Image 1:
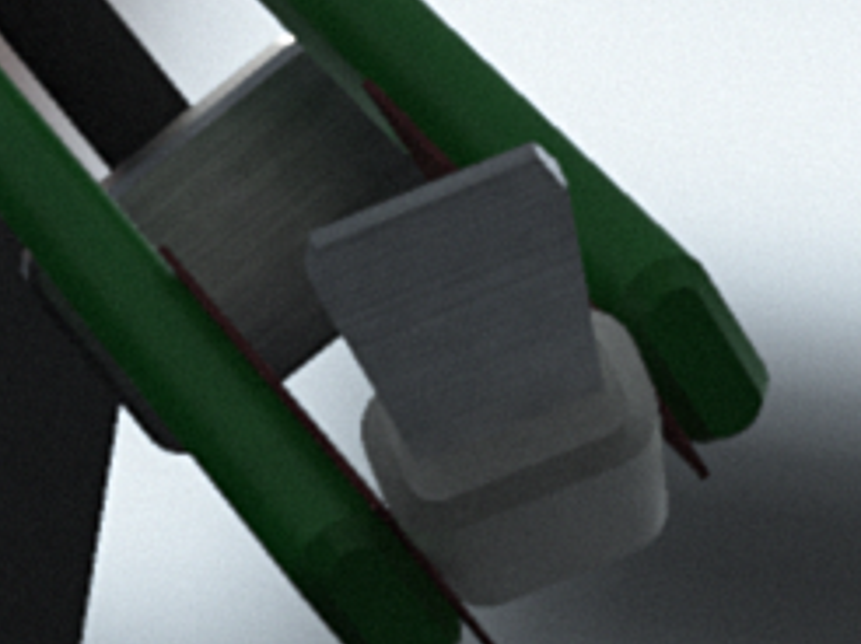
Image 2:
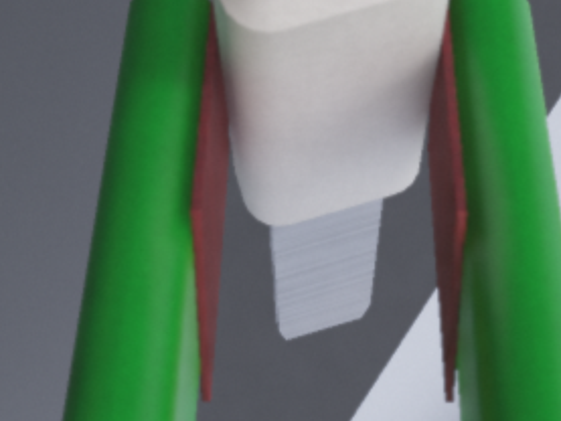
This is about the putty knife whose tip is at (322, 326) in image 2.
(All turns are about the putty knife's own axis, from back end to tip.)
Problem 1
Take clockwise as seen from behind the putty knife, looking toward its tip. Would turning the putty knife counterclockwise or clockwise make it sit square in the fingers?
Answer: clockwise

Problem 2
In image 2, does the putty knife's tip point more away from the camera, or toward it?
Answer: away

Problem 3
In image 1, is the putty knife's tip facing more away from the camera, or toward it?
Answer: toward

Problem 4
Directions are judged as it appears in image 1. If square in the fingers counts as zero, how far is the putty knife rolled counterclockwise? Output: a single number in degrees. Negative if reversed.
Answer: -17
